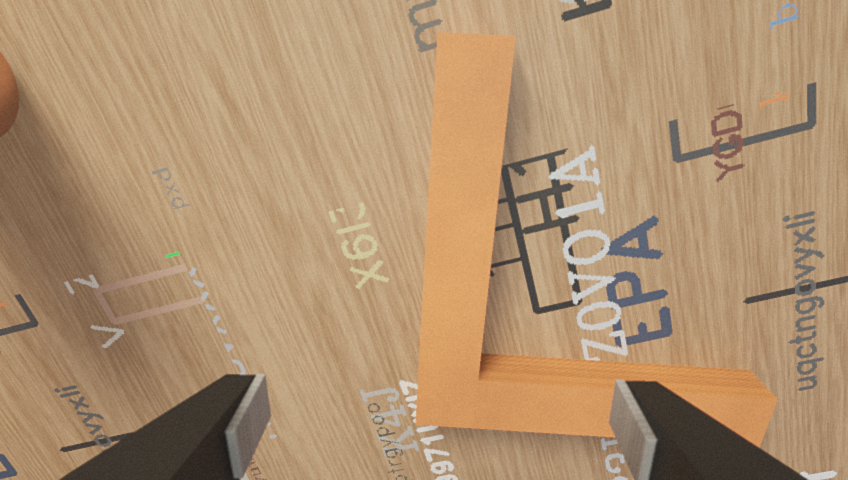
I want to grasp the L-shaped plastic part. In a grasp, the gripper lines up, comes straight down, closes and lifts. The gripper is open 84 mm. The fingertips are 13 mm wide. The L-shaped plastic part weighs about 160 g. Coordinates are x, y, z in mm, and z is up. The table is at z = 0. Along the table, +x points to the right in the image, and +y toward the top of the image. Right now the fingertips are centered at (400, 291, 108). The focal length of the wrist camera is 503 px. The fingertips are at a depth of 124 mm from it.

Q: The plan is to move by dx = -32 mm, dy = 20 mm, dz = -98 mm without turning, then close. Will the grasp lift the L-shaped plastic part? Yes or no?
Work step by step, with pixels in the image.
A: Open fingertips: (263, 202) and (465, 203)
Their height above the table: 10 mm
Way in: a finger hits the L-shaped plastic part at (467, 226).
Answer: No

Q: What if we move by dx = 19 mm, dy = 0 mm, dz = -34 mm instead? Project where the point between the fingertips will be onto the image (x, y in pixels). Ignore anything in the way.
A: (500, 327)
